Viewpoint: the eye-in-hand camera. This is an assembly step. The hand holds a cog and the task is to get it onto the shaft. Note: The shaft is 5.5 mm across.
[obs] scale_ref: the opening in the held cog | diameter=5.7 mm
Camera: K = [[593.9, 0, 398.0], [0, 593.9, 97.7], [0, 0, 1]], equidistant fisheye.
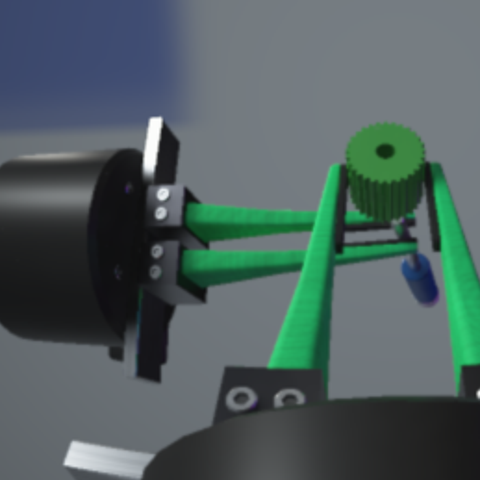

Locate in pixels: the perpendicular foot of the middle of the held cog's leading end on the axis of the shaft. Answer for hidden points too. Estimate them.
(385, 188)
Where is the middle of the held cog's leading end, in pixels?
(386, 192)
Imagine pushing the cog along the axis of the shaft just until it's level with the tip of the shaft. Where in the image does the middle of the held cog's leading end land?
(397, 220)
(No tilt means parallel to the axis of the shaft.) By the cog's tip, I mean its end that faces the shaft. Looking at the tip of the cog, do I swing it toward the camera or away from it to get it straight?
Away
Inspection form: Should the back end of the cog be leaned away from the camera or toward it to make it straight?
The back end should be leaned 9° toward the camera.
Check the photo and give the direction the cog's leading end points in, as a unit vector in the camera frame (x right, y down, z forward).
[0.00, 0.70, 0.71]
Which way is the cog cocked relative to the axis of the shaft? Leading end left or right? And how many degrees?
11 degrees left
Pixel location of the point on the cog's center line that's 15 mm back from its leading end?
(385, 162)
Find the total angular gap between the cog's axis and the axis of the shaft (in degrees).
14
